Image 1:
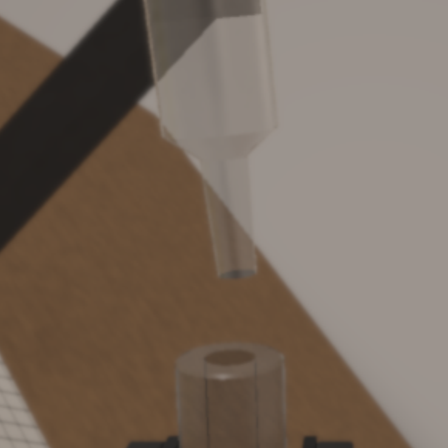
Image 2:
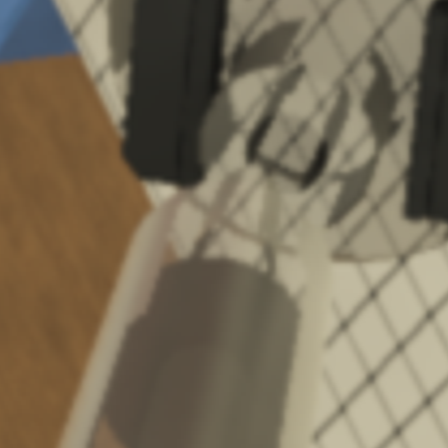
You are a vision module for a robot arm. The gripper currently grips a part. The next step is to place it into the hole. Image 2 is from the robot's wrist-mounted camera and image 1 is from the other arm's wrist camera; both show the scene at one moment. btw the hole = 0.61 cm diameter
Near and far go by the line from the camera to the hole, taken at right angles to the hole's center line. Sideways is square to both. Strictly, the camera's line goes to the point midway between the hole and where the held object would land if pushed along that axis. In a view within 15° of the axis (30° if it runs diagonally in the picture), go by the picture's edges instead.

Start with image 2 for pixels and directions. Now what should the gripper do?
Swing the part's rear end 4.1 degrees left and 2.1 degrees away from the camera, pivoting on its tip. Shift the part 1 mm right and 1 mm toward the camera. Then slide it straight in.
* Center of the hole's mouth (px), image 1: (230, 357)
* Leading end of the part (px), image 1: (237, 274)
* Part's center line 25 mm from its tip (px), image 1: (212, 55)
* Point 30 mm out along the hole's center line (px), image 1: (221, 101)
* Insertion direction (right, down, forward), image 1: [0.00, 0.97, 0.23]
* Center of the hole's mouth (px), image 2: (286, 153)
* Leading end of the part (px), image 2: (248, 197)
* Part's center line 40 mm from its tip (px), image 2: (194, 422)
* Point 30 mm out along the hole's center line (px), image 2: (218, 296)
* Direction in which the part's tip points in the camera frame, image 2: [0.00, -0.30, 0.95]
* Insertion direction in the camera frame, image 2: [0.08, -0.30, 0.95]
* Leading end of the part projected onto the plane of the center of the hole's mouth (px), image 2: (270, 154)
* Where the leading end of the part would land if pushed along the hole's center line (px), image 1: (240, 357)
